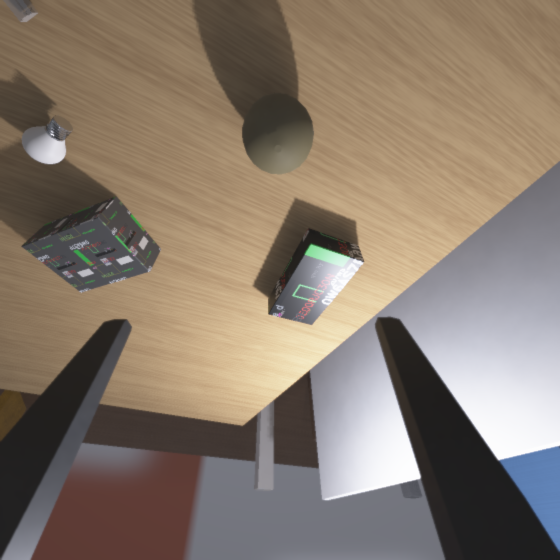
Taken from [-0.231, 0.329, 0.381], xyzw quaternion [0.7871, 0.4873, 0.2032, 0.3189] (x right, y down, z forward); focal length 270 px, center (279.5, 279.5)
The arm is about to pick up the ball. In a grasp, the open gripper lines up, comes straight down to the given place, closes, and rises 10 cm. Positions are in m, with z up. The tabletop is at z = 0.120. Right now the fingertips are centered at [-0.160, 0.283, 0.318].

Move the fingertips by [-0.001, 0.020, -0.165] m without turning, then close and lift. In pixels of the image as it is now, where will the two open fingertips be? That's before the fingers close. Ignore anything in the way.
[227, 146] and [346, 145]

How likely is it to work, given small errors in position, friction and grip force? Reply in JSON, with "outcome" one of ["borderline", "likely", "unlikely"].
{"outcome": "likely"}

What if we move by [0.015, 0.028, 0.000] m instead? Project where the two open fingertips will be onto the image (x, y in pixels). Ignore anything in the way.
[211, 323] and [455, 321]

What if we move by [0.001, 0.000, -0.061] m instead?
[173, 233] and [347, 231]

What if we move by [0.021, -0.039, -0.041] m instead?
[136, 304] and [298, 302]

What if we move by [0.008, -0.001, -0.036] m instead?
[169, 273] and [359, 272]

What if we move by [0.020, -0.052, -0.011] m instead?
[94, 354] and [278, 352]

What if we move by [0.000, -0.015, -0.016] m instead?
[118, 303] and [332, 301]

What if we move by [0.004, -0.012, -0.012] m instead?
[126, 312] and [342, 310]

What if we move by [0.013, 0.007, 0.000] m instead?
[167, 336] and [399, 334]
